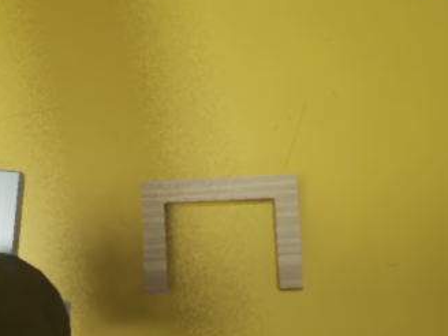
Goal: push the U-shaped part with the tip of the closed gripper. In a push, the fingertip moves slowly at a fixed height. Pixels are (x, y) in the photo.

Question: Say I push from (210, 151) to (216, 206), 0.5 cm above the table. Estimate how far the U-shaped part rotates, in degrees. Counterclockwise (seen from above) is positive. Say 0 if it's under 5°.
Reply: 0
